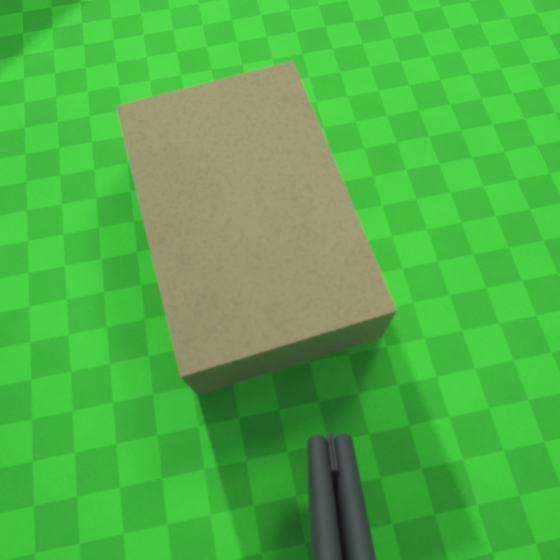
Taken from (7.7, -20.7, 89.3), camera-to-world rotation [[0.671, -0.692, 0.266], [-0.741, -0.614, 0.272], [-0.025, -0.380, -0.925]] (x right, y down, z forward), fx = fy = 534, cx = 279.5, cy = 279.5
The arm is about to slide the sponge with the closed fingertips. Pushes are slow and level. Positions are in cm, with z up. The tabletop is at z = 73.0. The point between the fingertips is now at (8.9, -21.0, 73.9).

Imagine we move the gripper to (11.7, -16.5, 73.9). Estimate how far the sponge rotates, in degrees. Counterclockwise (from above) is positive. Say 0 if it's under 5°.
0

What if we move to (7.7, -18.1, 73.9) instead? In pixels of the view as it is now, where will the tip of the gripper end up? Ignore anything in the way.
(223, 431)
